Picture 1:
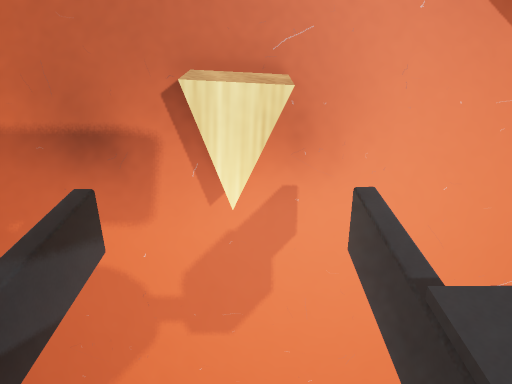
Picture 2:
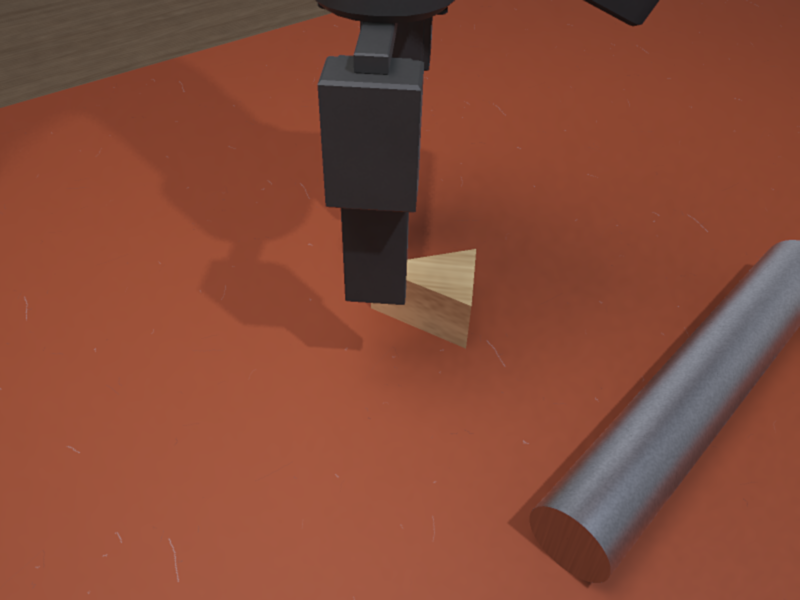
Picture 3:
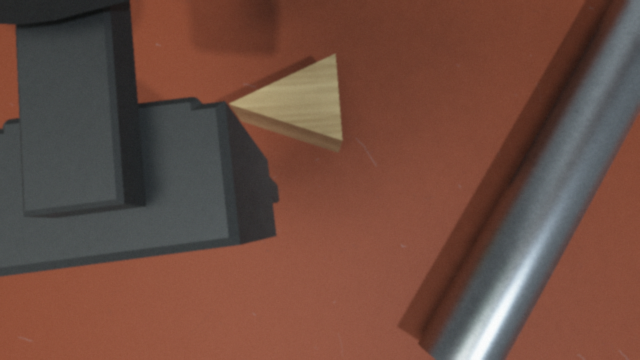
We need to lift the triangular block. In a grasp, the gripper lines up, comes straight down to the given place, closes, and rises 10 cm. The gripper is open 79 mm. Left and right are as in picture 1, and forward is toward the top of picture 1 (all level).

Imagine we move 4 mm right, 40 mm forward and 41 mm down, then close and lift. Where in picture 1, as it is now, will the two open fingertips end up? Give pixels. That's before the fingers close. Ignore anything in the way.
[134, 75] and [345, 73]

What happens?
It's held firmly, and lifts cleanly.

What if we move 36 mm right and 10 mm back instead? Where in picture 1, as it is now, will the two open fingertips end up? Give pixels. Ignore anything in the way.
[216, 248] and [456, 246]

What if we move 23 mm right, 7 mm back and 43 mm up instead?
[141, 334] and [489, 332]

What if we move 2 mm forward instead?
[100, 215] and [350, 213]
